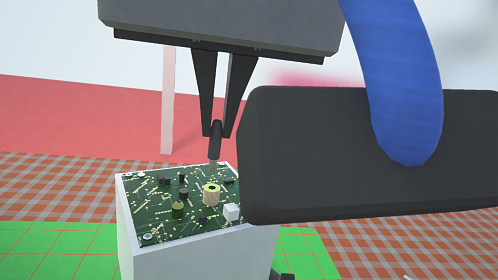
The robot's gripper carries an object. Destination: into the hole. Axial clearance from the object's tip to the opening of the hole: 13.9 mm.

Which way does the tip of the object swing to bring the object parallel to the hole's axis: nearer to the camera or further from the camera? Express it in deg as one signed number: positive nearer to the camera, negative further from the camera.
0.4

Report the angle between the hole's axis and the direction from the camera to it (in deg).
58.6°

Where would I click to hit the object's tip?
(212, 171)

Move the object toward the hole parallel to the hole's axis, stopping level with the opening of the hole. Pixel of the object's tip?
(210, 187)

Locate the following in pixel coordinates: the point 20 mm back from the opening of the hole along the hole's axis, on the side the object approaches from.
(214, 163)

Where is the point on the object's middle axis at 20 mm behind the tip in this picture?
(214, 145)

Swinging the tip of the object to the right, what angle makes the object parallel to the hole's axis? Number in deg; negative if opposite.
0.4

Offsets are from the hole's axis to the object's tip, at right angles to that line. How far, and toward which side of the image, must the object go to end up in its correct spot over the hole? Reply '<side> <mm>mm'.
right 1.3mm

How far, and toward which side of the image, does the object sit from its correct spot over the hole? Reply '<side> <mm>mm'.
left 1.3mm

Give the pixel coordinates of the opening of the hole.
(212, 187)

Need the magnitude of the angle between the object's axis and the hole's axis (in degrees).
0.6°
